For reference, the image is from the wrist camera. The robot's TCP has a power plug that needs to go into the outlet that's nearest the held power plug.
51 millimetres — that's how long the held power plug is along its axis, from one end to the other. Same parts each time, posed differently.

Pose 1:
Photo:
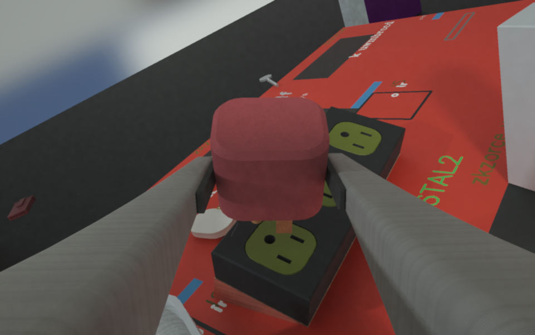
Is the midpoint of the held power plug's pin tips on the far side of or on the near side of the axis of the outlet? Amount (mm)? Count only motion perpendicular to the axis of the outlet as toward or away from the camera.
Near side, 5 mm
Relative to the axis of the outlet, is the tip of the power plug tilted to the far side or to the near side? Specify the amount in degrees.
Far side, 2.7°
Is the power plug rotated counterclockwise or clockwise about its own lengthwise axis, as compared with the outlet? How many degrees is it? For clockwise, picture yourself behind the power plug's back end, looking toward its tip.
Counterclockwise, 30.6°

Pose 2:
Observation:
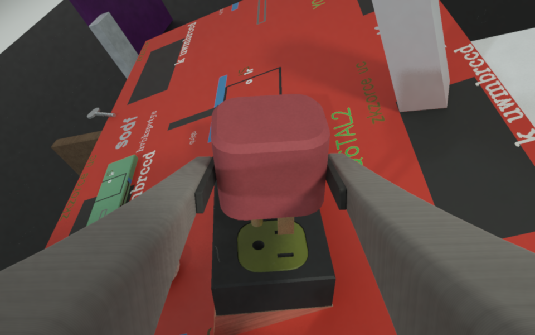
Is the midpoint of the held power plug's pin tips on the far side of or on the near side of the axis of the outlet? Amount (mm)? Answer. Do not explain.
0 mm
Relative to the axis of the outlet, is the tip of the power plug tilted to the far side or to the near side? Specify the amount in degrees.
Near side, 0.2°
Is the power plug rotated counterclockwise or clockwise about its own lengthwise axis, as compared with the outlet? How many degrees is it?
0.0°

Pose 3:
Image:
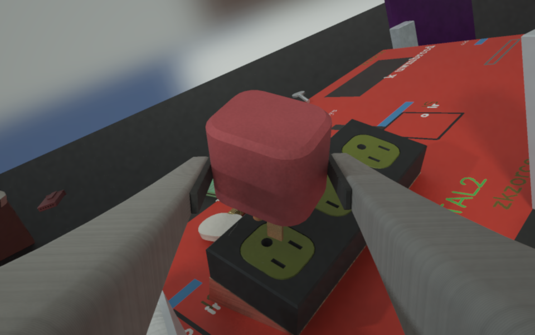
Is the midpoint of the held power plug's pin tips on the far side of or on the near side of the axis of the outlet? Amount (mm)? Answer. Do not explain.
Near side, 3 mm
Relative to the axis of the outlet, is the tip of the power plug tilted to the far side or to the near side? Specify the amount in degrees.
Far side, 1.9°
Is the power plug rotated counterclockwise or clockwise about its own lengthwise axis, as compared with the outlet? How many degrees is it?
Counterclockwise, 8.9°

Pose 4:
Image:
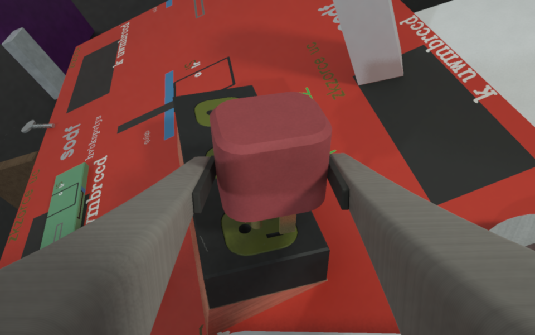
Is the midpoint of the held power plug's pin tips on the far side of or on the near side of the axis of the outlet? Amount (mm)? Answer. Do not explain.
Near side, 1 mm
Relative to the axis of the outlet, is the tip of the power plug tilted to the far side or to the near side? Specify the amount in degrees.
Near side, 1.0°
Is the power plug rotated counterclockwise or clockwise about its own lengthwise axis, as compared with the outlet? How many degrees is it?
Clockwise, 1.2°

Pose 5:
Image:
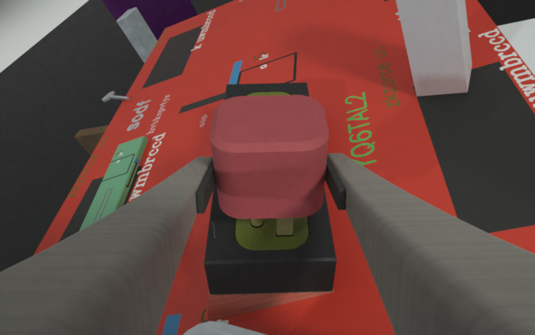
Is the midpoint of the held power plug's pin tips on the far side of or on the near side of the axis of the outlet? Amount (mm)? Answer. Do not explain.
0 mm
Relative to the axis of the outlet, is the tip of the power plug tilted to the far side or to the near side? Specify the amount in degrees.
0.0°
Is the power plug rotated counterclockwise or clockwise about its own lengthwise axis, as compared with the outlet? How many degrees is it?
0.0°

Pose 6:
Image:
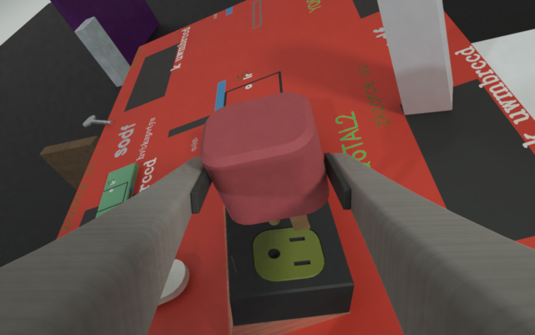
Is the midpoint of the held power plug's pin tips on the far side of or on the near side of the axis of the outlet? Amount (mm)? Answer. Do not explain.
Far side, 4 mm
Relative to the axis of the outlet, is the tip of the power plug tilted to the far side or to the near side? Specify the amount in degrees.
Far side, 4.1°
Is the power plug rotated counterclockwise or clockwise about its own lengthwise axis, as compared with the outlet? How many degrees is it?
Clockwise, 5.7°
